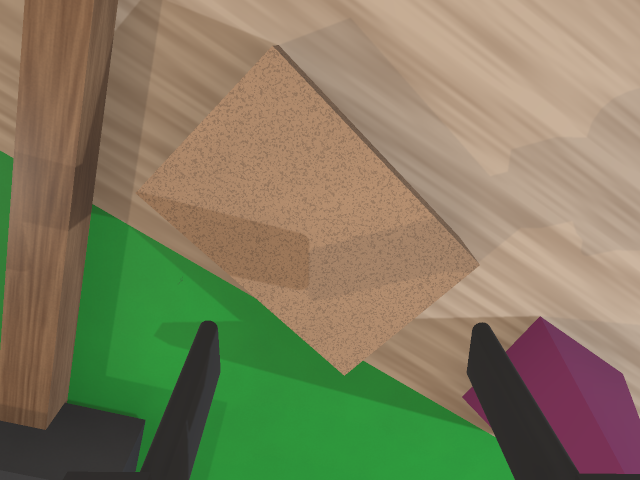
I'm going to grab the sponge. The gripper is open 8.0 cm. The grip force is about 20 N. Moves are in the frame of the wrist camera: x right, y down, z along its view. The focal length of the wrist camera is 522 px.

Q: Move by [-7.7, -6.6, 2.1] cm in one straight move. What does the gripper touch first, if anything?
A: The sponge

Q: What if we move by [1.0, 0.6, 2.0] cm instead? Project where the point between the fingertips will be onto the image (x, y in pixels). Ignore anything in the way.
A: [369, 354]

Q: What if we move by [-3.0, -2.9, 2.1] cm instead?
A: [259, 257]

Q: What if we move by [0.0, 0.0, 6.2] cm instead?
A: [337, 319]

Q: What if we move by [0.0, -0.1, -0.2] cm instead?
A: [344, 347]

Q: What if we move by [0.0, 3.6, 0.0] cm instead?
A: [344, 460]

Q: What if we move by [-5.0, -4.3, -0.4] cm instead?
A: [185, 213]

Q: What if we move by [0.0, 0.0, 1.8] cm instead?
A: [342, 338]
